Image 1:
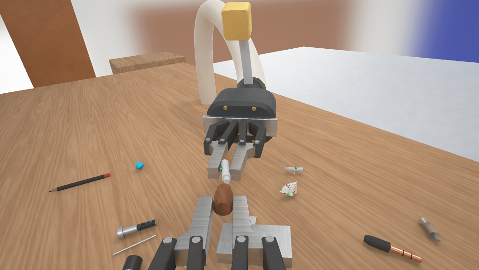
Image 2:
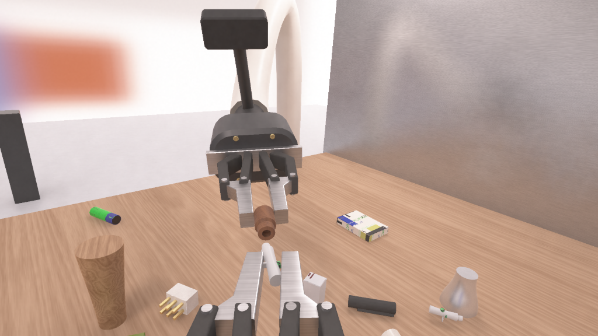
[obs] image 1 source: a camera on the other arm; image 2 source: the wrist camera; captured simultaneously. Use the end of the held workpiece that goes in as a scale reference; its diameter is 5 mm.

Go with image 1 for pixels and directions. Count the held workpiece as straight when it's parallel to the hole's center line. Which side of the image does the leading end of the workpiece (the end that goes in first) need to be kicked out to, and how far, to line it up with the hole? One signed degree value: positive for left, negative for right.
6°

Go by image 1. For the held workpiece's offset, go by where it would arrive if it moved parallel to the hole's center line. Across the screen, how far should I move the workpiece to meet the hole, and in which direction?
2 mm to the left

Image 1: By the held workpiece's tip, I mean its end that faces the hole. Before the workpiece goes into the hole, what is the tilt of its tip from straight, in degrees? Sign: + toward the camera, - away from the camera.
-3°
